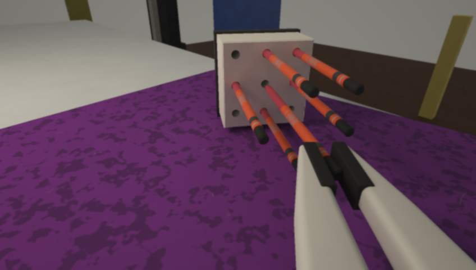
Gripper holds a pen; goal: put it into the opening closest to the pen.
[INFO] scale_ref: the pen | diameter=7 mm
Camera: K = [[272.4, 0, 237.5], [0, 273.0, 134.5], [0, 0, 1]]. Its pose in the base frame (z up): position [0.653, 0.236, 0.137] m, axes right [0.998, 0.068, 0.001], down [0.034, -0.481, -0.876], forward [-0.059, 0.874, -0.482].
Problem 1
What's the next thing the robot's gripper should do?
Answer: It's lined up and straight, so guide it straight in.
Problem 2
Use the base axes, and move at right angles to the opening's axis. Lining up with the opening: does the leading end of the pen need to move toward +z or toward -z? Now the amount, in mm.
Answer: +z, 0.1 mm
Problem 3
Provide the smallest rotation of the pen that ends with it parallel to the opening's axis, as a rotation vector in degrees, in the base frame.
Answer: [0, 0, 0]
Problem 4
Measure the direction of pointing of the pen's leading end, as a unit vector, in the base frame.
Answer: [-0.23, 0.97, 0.00]
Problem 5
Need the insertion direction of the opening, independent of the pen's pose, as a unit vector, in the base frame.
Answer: [-0.24, 0.97, 0.00]
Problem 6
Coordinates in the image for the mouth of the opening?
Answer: (265, 83)
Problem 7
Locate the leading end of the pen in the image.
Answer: (265, 85)
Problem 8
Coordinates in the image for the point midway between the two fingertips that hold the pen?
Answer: (322, 152)
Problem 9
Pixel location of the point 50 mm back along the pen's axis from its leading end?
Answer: (281, 105)
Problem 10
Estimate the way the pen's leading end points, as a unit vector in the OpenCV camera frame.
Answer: [-0.17, -0.48, 0.86]
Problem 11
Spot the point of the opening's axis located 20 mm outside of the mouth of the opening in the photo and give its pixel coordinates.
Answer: (270, 90)
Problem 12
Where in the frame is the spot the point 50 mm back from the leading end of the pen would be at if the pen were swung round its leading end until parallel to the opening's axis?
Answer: (281, 105)
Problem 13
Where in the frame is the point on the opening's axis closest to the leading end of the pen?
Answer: (266, 85)
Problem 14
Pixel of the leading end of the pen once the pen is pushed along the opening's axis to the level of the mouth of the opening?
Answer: (264, 84)
